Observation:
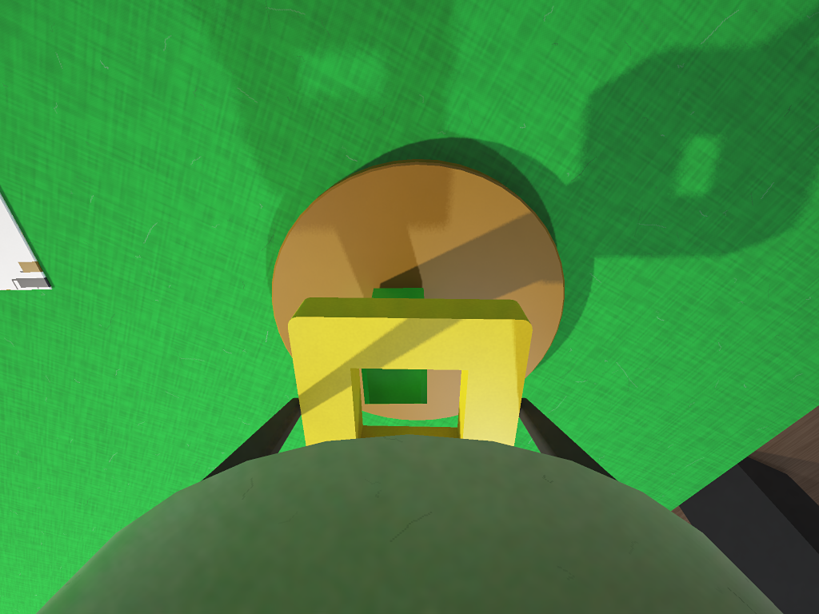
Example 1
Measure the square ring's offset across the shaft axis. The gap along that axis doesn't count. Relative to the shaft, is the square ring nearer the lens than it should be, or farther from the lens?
Nearer

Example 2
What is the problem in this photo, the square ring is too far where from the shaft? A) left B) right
B

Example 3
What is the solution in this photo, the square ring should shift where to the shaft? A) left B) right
A

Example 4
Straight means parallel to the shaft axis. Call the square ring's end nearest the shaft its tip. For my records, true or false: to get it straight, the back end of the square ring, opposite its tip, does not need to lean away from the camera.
False

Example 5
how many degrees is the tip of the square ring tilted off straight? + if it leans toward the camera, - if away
-3.9°
